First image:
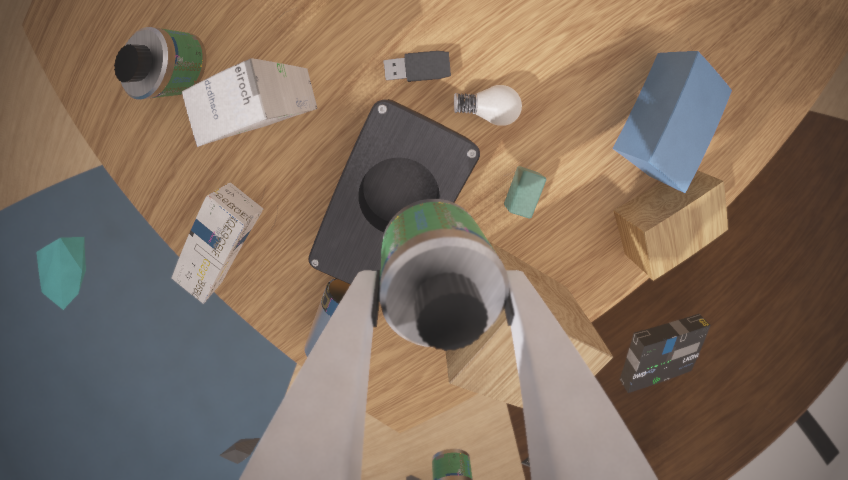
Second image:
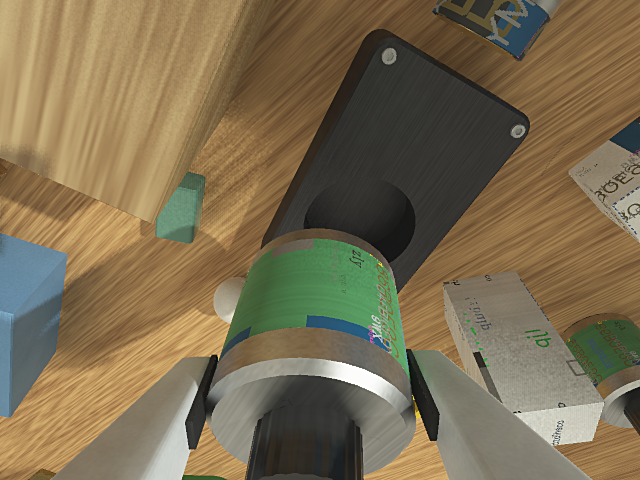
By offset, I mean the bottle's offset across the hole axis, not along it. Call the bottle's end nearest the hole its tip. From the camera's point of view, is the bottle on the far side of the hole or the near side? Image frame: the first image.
The far side

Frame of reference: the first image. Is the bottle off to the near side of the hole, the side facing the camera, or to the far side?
far

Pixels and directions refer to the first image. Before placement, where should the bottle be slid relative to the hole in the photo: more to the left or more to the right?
It should be slid more to the left.

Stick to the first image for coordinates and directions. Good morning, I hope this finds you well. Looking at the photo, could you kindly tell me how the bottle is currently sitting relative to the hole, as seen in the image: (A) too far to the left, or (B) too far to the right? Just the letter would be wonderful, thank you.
B

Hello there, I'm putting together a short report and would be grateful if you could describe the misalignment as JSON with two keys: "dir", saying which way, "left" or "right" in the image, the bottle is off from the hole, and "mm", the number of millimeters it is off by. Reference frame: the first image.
{"dir": "right", "mm": 16.3}

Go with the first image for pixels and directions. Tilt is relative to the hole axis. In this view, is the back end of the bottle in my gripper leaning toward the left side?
No
